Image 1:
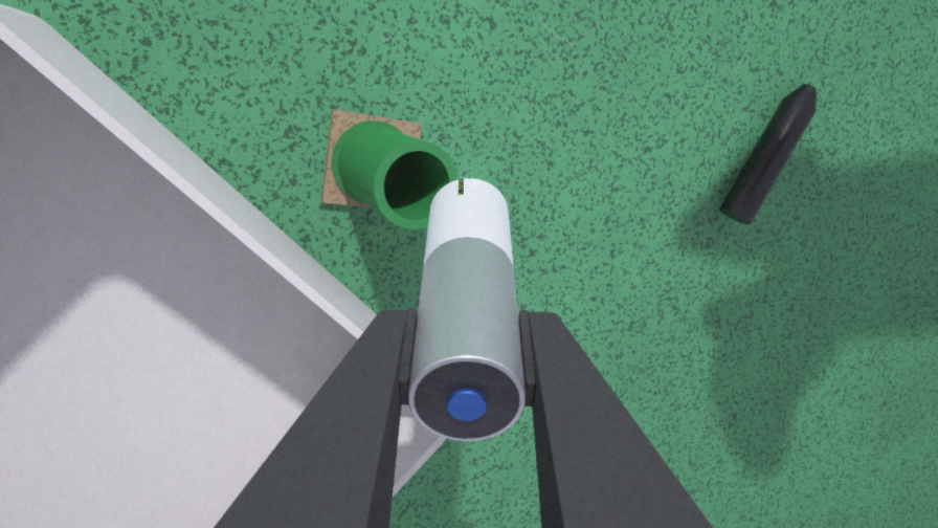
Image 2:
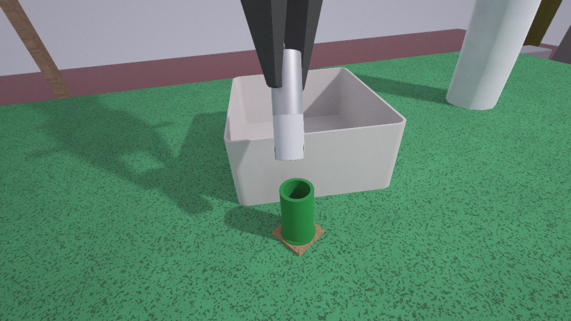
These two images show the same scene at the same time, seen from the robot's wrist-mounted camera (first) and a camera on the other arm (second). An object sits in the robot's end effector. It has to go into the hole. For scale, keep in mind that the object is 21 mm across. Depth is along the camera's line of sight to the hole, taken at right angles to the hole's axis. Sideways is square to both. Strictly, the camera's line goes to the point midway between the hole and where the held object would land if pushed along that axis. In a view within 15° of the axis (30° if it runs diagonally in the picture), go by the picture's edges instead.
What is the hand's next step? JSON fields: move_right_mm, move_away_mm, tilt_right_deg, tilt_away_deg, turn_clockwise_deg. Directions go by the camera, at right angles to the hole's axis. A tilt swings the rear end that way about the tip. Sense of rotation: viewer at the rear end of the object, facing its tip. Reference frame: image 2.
{"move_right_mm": 4.1, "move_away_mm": 1.8, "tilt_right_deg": 0, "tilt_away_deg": -28, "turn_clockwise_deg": 0}

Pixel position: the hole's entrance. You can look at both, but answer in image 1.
[417, 185]

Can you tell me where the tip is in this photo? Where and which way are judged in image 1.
[469, 213]

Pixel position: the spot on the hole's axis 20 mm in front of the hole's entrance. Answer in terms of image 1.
[440, 198]

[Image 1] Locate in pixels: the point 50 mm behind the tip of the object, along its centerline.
[467, 331]

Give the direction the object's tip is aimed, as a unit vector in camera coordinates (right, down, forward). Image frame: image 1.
[0.01, -0.55, 0.84]

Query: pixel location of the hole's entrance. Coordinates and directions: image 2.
[296, 189]

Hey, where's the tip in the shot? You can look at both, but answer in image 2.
[289, 158]

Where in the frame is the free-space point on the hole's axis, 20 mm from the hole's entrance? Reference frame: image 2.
[296, 169]

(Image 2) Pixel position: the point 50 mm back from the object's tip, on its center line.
[286, 84]

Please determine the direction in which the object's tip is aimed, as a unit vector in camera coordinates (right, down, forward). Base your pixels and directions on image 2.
[0.05, 0.99, 0.14]

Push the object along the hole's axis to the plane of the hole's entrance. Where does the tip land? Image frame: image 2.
[291, 191]

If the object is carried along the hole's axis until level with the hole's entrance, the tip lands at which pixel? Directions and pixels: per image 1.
[429, 192]

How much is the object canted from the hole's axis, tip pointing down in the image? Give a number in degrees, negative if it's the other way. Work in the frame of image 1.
-25

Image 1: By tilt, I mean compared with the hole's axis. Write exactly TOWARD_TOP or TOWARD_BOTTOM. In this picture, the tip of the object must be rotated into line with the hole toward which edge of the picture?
TOWARD_BOTTOM
